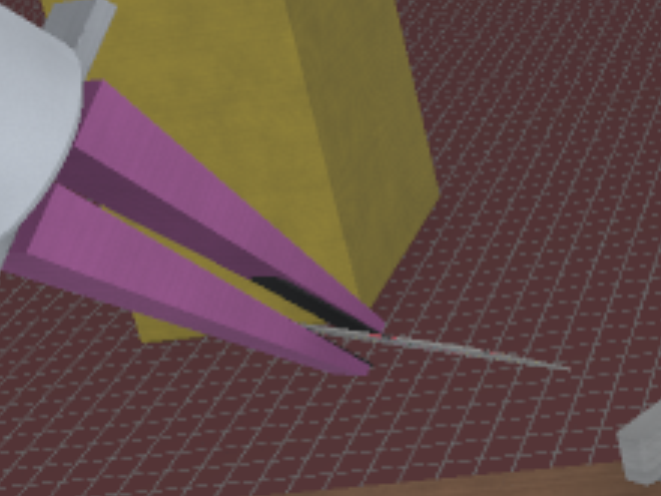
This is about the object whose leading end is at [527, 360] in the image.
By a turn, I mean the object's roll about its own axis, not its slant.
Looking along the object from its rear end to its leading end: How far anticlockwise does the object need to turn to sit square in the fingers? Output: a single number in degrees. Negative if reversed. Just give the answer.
15
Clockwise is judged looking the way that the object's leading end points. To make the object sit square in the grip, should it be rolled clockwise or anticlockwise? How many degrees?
Anticlockwise, 15°
